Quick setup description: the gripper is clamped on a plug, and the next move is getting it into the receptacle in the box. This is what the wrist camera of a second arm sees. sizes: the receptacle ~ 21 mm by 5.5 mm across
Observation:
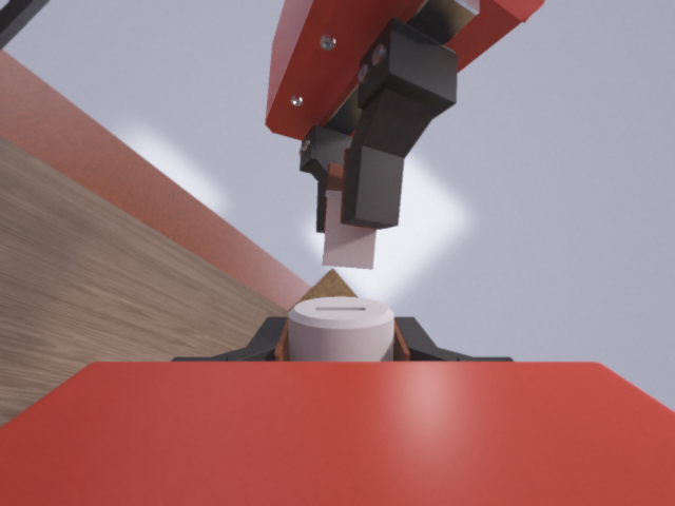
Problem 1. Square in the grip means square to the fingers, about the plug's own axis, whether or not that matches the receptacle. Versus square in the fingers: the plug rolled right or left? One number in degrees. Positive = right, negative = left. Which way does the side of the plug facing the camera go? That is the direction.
-30

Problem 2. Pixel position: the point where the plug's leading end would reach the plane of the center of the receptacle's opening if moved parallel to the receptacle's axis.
(347, 308)

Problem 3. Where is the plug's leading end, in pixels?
(347, 267)

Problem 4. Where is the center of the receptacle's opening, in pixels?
(339, 308)

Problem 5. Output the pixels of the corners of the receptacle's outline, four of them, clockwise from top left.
(314, 307), (364, 307), (366, 310), (313, 310)

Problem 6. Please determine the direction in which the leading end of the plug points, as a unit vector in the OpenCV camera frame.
[-0.08, 1.00, 0.06]

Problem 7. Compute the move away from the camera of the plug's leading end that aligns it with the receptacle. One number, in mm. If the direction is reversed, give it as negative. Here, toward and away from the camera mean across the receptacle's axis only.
-0.1

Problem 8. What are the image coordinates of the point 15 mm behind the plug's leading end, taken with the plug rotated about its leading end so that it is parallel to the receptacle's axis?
(347, 230)

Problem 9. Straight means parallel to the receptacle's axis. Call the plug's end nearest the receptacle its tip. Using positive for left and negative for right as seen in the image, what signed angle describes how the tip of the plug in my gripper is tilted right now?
5°

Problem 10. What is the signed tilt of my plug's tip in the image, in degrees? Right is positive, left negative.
-5°

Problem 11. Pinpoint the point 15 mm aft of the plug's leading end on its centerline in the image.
(350, 230)

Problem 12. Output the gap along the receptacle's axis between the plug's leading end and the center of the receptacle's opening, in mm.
17.0 mm

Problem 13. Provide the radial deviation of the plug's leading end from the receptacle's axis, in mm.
3.3 mm
